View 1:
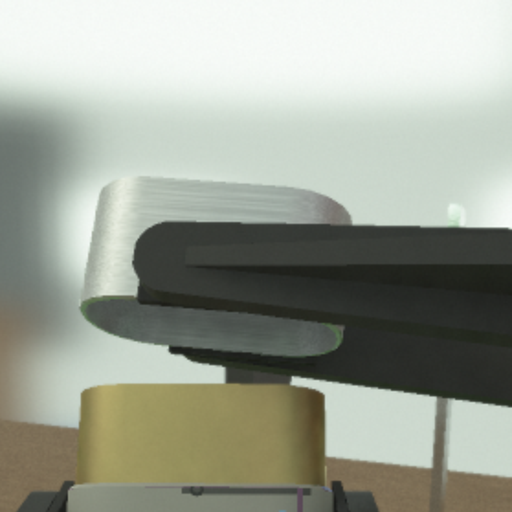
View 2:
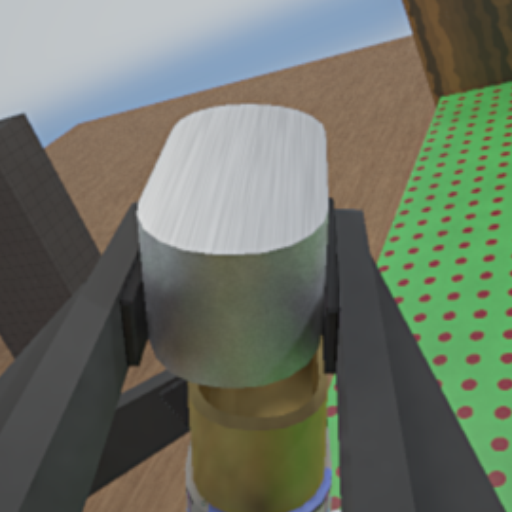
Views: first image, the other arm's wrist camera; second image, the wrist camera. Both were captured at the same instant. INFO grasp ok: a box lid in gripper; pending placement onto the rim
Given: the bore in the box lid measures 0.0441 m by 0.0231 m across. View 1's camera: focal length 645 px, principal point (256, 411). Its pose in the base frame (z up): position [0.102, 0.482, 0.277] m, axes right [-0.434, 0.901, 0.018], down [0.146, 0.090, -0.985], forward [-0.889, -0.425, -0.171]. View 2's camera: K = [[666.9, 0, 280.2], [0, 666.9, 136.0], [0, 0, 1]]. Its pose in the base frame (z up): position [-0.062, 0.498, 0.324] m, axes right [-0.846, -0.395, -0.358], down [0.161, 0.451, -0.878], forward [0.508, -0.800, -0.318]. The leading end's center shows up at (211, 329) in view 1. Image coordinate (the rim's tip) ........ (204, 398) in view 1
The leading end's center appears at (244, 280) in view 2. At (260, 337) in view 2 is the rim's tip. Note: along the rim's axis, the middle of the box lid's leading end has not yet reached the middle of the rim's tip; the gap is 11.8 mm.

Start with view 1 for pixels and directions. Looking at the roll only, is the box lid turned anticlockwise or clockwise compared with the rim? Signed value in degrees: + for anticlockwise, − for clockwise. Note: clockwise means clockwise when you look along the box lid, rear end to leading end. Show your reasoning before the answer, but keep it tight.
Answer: Across its leading end, its midline runs from (83, 318) to (342, 341)
Matched to the rim, that would run from (82, 316) to (341, 343)
So it's rolled about 2° clockwise
Answer: -2
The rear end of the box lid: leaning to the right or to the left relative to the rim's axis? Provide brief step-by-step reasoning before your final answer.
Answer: Leading end at (211, 329)
20 mm back along its center line: (224, 226)
If it were straight, that would be at (213, 225)
The difference has a component of 11.5 px to the right
At about 5.49 px/mm, that's 11.5 / 5.49 = 2.1 mm
Its rear end leans asin(2.1 / 20) = 6° that way, so its leading end points to the left
Answer: right
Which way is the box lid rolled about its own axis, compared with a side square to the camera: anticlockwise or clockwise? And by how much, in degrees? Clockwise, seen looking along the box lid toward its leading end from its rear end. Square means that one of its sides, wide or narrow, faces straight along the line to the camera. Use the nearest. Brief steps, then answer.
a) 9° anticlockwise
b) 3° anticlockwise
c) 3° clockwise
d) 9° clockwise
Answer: Across its leading end, its midline runs from (83, 318) to (342, 341)
Square to the camera, that would run from (78, 311) to (338, 348)
So it's rolled about 9° clockwise
Answer: d
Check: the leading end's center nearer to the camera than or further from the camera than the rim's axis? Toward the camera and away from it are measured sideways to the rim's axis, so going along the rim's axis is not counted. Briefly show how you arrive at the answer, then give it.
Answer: View 1: leading end at (211, 329), rim at (204, 398)
View 2: leading end at (244, 280), rim at (260, 337)
Let g be the gap along the axis, d the offset away from view 1's camera, and s the offset to the right in view 1
s ≈ 0.9 mm
In view 1 it looks 12.1 mm out along the axis: 0.98 g - 0.22 d = 12.1
In view 2 it looks -2.6 mm across the axis (right is positive): 1.0 d + 0.05 s = -2.6
Solving: g = 11.8 mm, d = -2.6 mm
Answer: nearer
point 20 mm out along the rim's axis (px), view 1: (206, 291)
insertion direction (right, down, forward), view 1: [-0.01, 0.98, -0.20]
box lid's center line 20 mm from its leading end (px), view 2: (242, 171)
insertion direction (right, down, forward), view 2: [-0.01, 0.95, 0.33]
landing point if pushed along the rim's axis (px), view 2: (244, 341)
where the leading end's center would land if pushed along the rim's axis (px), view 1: (209, 395)
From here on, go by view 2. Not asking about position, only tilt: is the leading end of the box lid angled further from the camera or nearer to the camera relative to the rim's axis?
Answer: further
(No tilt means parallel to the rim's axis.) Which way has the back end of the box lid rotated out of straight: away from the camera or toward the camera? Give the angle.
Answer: Toward the camera, 6°
